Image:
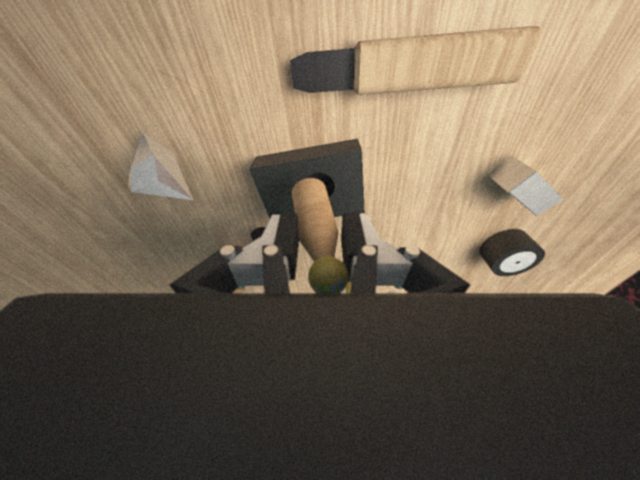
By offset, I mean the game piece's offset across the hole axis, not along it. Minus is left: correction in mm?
6 mm
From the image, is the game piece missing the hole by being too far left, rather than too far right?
Yes
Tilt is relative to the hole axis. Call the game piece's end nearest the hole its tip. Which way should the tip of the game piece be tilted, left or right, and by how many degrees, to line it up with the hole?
Right, 11 degrees
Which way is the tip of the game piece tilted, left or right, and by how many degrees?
Left, 11 degrees
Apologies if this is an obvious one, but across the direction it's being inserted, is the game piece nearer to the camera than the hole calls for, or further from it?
nearer
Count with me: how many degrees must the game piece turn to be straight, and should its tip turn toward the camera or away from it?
10 degrees, away from the camera.
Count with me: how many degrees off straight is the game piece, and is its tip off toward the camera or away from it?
10 degrees, toward the camera.
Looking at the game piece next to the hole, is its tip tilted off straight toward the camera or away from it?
Its tip is tilted off toward the camera.
